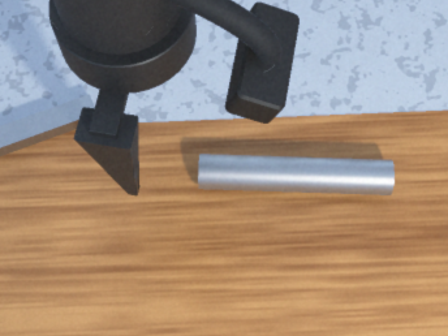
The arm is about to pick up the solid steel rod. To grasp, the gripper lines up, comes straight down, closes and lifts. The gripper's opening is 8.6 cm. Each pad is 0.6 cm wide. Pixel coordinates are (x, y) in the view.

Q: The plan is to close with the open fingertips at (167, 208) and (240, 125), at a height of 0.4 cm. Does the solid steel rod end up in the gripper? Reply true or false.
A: false
